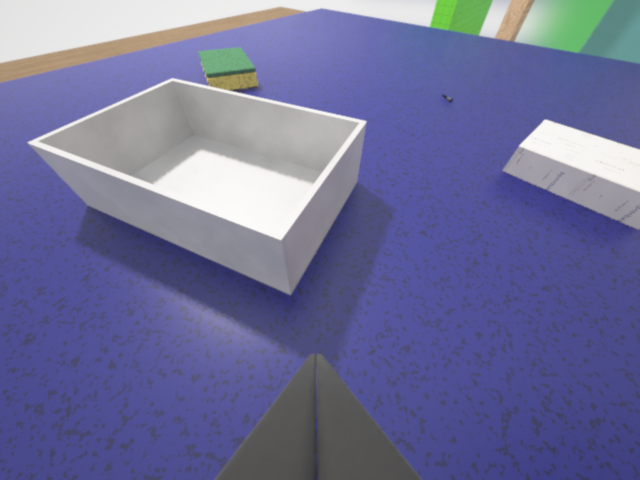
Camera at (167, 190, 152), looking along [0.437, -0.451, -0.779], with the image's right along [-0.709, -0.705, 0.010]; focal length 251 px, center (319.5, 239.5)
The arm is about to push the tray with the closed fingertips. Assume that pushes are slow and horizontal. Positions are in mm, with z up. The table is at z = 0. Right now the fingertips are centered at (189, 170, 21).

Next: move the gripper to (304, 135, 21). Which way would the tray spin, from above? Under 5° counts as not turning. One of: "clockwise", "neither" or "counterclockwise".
counterclockwise

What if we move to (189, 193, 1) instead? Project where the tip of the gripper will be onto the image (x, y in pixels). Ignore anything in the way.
(283, 408)

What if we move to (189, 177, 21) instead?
(304, 376)

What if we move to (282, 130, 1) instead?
(267, 238)

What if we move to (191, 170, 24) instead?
(311, 357)

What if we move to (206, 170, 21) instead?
(291, 336)
